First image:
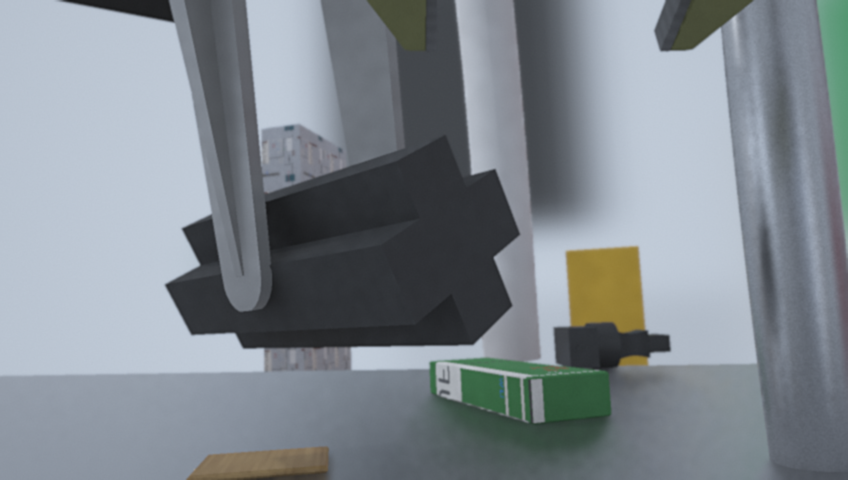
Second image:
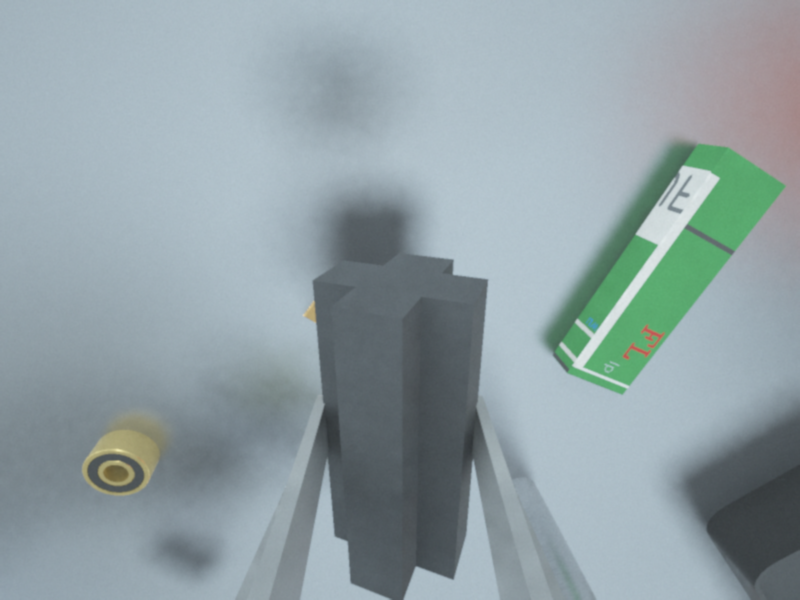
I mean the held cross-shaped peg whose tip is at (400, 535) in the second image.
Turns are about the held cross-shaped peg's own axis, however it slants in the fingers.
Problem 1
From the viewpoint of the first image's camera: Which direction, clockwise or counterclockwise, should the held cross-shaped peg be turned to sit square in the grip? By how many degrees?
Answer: 21.1 degrees clockwise

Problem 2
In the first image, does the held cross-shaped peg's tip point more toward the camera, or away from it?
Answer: toward

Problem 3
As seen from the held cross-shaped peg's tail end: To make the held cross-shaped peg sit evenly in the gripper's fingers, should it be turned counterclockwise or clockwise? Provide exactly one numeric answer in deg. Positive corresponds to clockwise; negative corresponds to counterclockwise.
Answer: -21.1

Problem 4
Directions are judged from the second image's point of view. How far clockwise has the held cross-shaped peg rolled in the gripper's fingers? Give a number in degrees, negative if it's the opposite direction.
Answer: +21.1

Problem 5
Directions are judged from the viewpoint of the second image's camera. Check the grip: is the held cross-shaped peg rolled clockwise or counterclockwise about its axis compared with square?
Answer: clockwise
